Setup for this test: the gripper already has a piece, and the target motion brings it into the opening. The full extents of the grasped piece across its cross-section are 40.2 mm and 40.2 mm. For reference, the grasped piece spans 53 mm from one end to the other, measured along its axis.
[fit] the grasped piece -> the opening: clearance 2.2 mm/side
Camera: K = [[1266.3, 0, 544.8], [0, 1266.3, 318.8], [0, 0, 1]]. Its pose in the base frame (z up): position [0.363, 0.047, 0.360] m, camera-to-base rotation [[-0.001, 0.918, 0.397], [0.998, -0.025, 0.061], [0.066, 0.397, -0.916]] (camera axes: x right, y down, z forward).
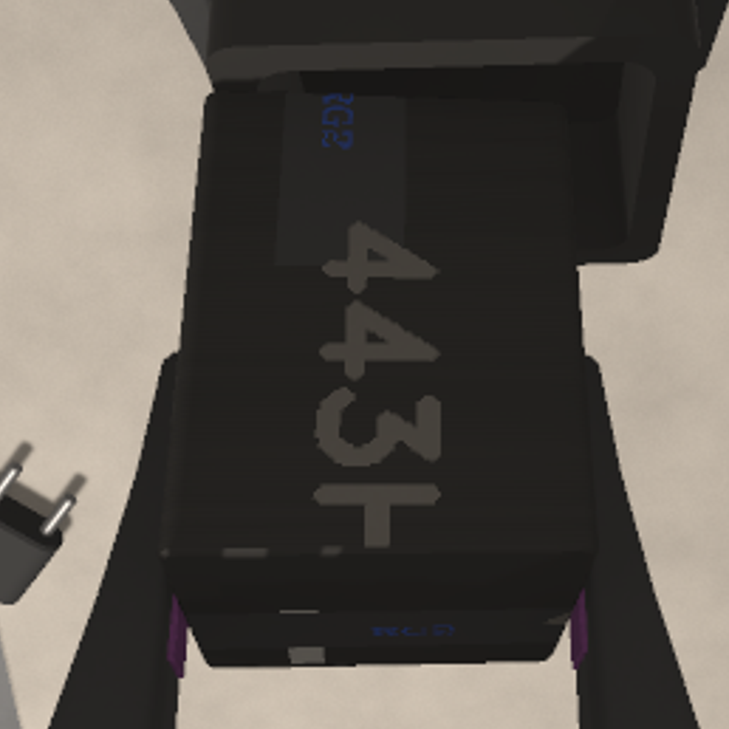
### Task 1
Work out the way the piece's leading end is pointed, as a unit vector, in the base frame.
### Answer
[-0.60, 0.00, -0.80]
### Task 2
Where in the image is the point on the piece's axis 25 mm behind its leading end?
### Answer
(385, 377)
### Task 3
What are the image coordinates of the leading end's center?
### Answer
(387, 197)
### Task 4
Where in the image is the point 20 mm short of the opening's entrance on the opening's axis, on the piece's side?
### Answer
(467, 317)
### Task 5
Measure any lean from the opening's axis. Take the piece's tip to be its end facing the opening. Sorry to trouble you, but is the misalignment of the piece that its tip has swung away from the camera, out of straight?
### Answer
Yes
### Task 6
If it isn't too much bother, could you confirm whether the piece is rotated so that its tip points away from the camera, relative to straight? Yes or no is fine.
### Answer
Yes
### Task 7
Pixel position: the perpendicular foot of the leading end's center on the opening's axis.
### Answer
(464, 193)
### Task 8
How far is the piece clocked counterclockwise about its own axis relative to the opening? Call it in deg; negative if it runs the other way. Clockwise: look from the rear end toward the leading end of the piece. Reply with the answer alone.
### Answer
-6
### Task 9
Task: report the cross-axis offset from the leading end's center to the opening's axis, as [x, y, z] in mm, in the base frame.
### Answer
[-0.4, 9.5, 0.4]
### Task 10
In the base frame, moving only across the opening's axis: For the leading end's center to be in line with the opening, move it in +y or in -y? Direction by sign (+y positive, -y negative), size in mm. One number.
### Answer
+9.5
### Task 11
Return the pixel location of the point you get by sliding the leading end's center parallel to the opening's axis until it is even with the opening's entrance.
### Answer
(387, 176)
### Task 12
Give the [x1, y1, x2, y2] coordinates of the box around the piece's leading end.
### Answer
[207, 89, 563, 282]
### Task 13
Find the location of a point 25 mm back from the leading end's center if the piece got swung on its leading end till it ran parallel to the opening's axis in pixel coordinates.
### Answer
(387, 385)
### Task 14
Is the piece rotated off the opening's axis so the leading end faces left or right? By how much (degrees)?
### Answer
0 deg
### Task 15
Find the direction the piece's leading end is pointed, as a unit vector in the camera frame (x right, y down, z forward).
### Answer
[-0.05, -0.87, 0.49]
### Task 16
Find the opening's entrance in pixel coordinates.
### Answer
(463, 172)
